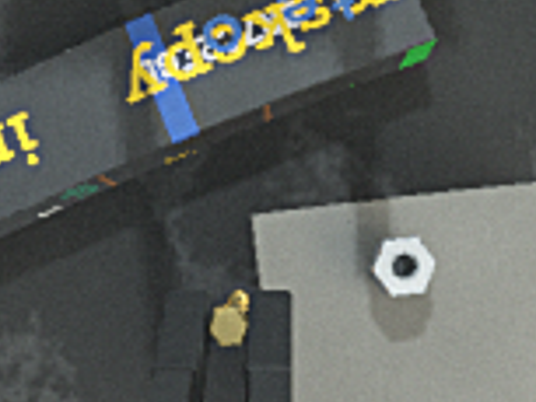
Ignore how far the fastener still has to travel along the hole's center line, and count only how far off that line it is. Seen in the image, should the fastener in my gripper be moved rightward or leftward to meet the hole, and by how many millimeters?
Rightward, 33.9 mm
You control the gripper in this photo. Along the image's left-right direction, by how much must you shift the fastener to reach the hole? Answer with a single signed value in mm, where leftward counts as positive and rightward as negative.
-33.9 mm
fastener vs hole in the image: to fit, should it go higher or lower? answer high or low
high
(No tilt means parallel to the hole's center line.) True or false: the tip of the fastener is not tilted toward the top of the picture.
False
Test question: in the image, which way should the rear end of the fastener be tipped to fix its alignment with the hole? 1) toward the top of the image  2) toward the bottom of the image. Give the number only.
1
